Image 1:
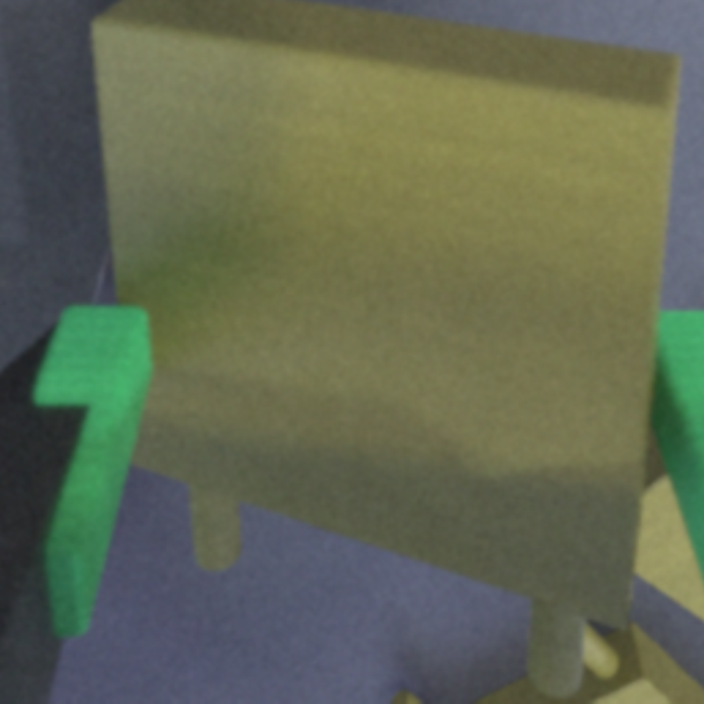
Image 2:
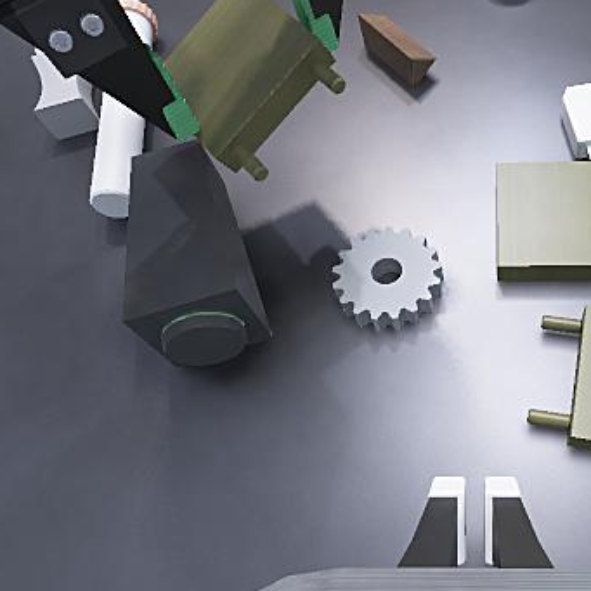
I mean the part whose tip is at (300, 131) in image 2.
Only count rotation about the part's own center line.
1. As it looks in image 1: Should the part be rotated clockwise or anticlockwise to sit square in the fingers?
Anticlockwise

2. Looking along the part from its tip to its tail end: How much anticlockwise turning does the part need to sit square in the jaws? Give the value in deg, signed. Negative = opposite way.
-20

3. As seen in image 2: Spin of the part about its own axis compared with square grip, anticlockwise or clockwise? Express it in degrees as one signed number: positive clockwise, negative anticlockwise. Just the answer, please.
-20

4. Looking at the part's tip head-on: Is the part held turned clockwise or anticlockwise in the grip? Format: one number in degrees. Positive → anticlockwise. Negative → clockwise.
20
